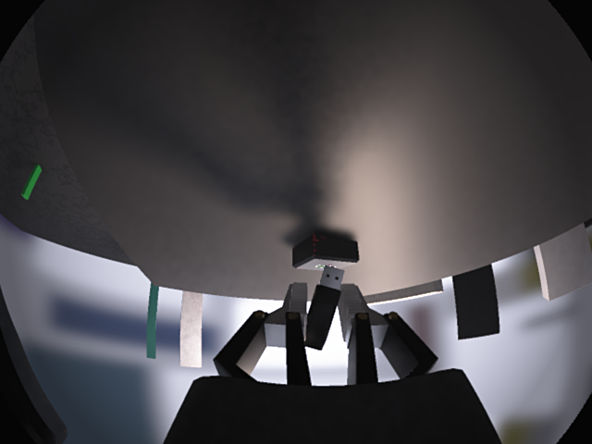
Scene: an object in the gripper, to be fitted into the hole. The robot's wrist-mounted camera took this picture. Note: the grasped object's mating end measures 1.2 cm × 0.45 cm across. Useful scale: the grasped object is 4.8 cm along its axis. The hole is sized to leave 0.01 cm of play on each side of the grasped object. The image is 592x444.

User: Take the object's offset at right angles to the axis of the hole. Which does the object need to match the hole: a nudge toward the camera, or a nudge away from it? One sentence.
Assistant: It needs a nudge away from the camera.
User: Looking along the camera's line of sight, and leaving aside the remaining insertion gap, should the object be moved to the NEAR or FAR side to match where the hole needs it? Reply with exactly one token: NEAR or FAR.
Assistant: FAR
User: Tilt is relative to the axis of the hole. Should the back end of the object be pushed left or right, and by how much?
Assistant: Right, 19°
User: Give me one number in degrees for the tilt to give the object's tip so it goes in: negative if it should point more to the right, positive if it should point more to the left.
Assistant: +19°
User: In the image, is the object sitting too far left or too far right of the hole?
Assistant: Right
